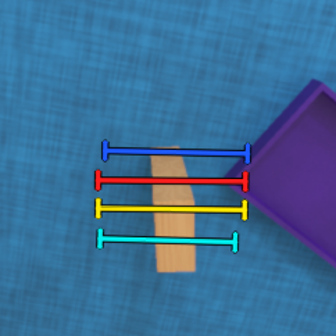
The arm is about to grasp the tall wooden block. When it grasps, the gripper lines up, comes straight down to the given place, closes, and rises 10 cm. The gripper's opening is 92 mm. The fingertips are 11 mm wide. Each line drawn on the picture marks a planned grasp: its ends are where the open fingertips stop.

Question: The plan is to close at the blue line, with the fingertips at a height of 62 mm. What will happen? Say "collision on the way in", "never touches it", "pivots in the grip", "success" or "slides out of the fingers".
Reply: never touches it
